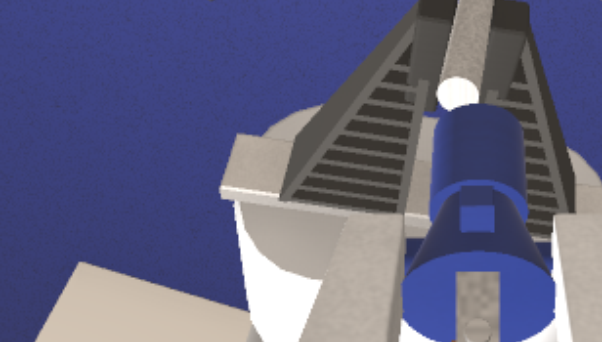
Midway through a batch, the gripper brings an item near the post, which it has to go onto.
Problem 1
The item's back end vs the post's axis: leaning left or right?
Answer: right
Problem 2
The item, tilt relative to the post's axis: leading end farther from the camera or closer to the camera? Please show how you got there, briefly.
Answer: If it were straight, the item would be seen about 38° from end-on
It's seen about 48° from end-on
Its back end leans 48 - 38 = 10° farther from the camera, so its leading end points closer to the camera
Answer: closer
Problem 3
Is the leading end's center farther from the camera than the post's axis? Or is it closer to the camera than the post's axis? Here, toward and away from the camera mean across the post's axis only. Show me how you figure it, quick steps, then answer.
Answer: Leading end at (478, 133), post at (457, 95)
Gap along the axis ≈ 9.6 mm
Pushed straight on, it lands at (484, 90)
Its miss has a component of 9.7 px closer to the camera
Scale that way ≈ 5.99 px/mm
Offset = 9.7 / 5.99 = 1.6 mm
Answer: closer
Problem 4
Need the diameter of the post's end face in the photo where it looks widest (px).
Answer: 42 px
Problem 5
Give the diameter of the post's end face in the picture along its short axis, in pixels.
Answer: 35 px
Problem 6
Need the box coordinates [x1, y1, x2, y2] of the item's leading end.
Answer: [433, 101, 523, 164]
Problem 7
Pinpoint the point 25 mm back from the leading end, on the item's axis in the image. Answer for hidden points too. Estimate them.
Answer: (478, 323)
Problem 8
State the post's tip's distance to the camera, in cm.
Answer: 11.9 cm
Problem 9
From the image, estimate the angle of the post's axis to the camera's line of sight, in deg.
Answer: 36°
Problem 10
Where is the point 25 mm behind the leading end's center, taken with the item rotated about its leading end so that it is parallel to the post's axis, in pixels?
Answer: (455, 292)
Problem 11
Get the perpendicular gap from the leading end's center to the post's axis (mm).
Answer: 4.0 mm
